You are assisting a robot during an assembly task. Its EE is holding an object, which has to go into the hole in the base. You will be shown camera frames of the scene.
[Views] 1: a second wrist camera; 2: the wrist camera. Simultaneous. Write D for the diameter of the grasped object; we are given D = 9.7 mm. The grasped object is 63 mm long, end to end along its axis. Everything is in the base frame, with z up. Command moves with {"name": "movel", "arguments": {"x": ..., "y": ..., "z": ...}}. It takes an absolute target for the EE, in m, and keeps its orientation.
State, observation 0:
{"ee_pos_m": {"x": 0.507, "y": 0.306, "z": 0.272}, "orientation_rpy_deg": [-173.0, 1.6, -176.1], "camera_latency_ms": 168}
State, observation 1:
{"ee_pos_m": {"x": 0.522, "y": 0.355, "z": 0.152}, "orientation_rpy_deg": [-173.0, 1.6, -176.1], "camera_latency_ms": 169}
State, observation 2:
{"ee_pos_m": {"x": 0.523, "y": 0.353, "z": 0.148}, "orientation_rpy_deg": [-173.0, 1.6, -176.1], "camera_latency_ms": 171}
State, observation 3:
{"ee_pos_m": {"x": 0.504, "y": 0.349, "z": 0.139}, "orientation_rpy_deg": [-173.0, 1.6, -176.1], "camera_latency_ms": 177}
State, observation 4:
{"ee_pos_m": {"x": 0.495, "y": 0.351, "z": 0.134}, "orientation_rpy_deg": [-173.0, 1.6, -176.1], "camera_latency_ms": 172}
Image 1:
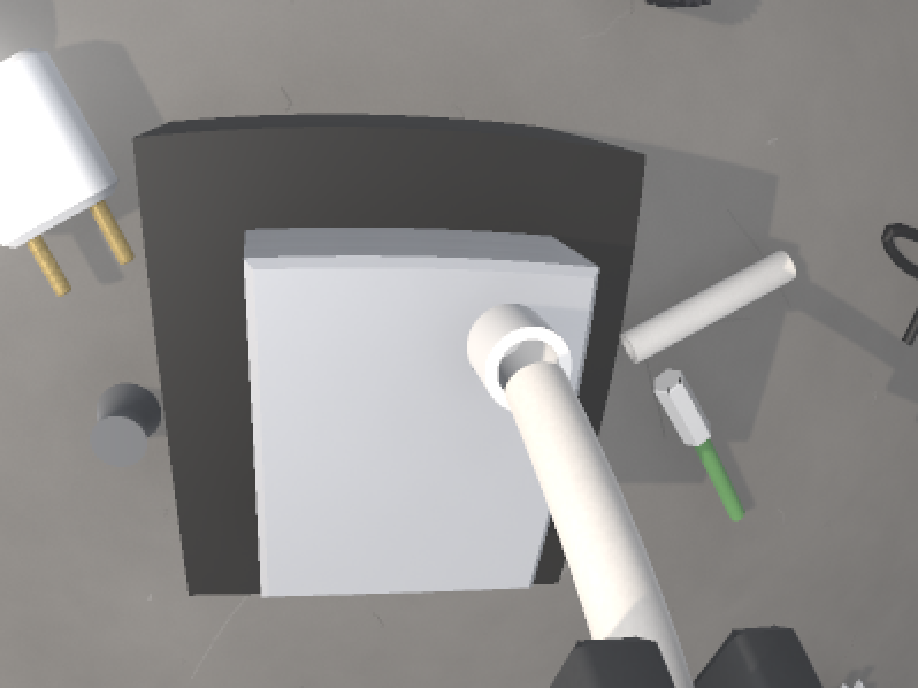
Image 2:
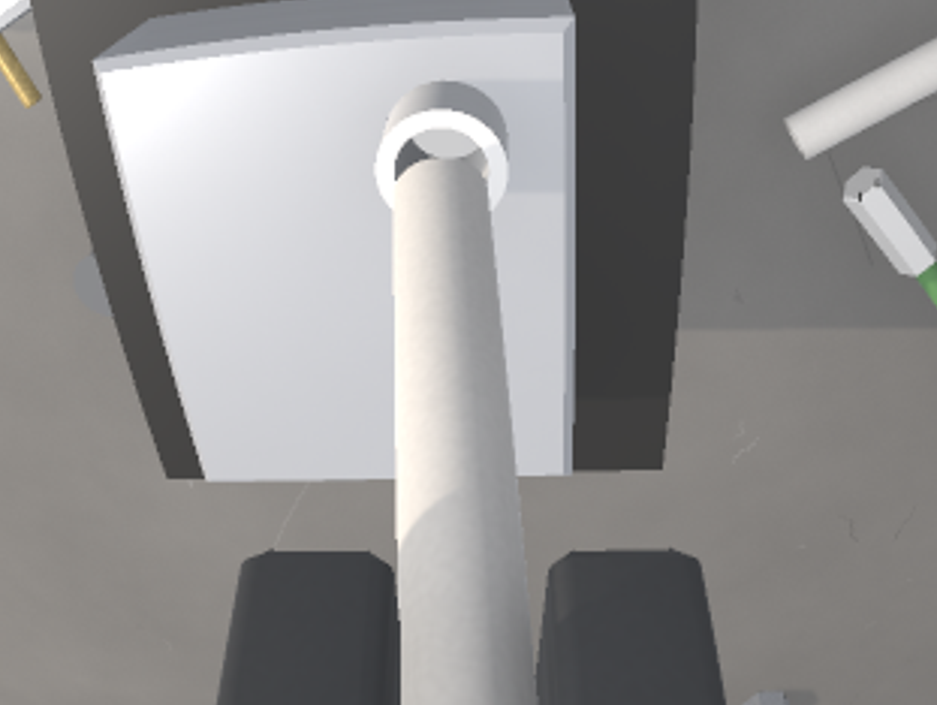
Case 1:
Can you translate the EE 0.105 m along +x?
{"name": "movel", "arguments": {"x": 0.600, "y": 0.351, "z": 0.134}}
